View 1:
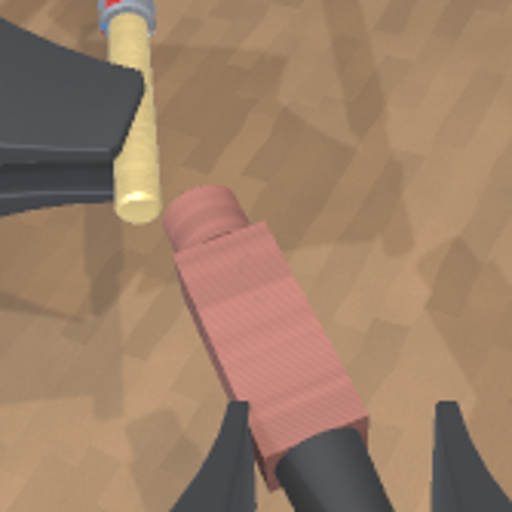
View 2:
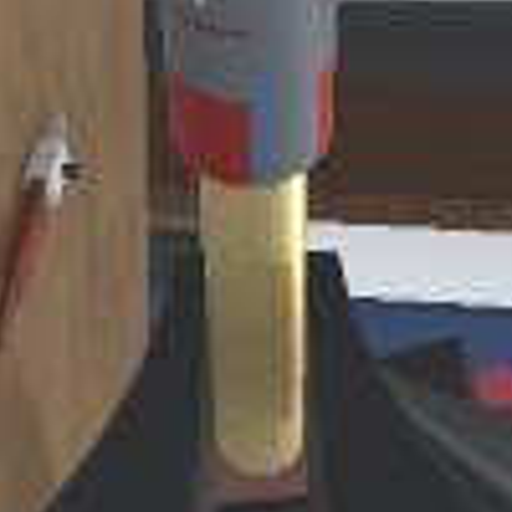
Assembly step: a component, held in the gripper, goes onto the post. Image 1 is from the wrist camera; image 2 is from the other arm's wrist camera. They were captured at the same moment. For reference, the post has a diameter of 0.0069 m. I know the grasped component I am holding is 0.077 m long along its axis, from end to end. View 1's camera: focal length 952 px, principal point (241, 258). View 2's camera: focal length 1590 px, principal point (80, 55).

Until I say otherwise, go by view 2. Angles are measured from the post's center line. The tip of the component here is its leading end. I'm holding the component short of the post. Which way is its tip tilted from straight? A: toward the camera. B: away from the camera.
A
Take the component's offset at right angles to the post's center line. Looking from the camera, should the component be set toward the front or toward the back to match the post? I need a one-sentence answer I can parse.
It should be set toward the front.
